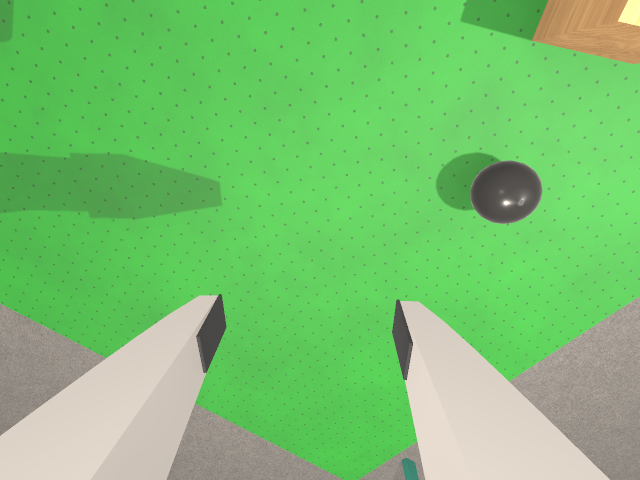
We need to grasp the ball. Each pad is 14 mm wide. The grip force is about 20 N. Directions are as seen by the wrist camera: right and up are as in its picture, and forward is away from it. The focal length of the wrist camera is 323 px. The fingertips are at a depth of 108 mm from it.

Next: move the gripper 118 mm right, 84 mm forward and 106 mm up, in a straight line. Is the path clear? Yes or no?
No

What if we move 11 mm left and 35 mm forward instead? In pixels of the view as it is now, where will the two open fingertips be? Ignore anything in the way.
[222, 293] and [350, 297]

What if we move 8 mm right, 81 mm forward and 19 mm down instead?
[278, 313] and [375, 316]
